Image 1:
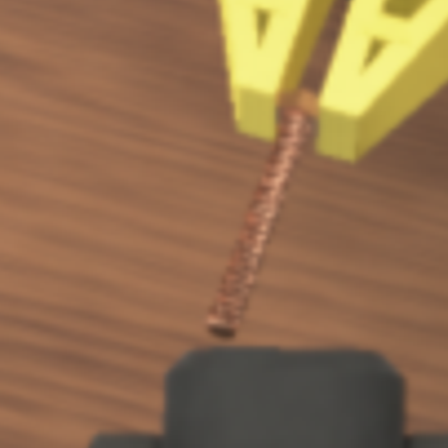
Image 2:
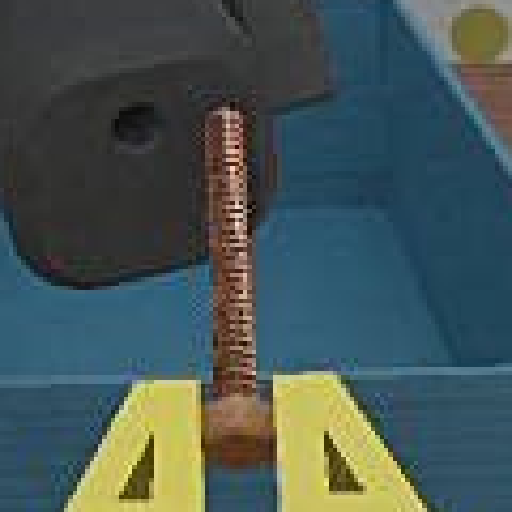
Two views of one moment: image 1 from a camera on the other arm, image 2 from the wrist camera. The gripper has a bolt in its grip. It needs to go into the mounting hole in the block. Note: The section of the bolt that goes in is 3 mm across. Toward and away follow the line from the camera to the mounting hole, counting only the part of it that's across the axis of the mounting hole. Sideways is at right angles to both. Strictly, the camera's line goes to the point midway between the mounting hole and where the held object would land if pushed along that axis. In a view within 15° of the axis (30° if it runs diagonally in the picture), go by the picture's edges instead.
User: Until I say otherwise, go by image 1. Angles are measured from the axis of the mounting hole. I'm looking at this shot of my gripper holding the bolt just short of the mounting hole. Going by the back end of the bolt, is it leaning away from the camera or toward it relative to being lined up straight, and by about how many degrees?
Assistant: Away from the camera, 20°

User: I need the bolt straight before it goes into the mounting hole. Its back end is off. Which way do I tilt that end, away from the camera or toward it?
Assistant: Toward the camera.

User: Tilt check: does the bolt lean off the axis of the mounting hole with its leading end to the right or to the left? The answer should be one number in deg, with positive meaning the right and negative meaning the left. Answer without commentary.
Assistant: -17

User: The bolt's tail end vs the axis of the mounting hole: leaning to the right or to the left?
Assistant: right

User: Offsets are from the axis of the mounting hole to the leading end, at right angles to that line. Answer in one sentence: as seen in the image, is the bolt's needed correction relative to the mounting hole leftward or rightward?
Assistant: Its needed correction is rightward.

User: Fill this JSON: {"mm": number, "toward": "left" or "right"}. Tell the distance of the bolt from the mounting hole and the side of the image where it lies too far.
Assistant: {"mm": 6, "toward": "left"}
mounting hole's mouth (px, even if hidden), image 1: (288, 353)
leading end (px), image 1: (220, 331)
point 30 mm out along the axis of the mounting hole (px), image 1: (293, 34)
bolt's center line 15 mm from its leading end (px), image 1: (270, 195)
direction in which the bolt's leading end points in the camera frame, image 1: [-0.29, 0.71, -0.64]
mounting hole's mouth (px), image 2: (138, 129)
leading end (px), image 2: (223, 120)
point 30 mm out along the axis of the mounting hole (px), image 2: (259, 371)
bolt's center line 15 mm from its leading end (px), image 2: (231, 294)
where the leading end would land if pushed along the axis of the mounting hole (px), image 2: (217, 109)
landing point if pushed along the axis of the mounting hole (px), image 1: (219, 352)
